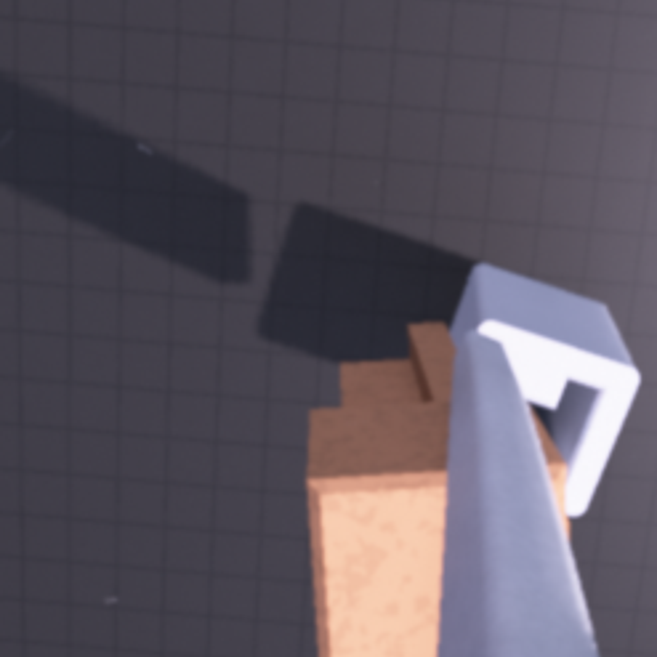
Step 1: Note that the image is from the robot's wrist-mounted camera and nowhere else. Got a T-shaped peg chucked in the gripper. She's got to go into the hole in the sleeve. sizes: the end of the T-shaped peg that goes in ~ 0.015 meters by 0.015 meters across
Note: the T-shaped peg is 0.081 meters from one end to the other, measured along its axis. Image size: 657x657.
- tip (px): (393, 377)
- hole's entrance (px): (533, 420)
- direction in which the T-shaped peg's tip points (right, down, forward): [-0.05, -0.23, 0.97]
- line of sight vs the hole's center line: 20 degrees
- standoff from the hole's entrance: 3 mm
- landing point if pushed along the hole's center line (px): (394, 369)
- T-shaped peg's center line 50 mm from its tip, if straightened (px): (378, 523)
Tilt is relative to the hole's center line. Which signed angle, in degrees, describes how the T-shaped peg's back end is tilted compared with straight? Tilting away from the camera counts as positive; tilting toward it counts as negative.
-5°
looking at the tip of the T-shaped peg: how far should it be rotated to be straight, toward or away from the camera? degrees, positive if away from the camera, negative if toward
-5°
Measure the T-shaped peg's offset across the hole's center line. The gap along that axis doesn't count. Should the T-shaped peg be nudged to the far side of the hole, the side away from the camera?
Yes
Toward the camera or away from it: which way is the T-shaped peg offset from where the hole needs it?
Toward
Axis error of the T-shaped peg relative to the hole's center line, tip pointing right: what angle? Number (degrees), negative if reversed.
-5
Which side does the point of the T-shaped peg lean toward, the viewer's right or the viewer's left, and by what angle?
The viewer's left, 5°
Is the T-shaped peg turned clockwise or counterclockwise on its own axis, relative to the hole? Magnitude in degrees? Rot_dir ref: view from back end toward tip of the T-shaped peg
counterclockwise, 21 degrees
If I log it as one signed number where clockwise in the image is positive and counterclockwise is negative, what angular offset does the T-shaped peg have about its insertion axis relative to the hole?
-21°
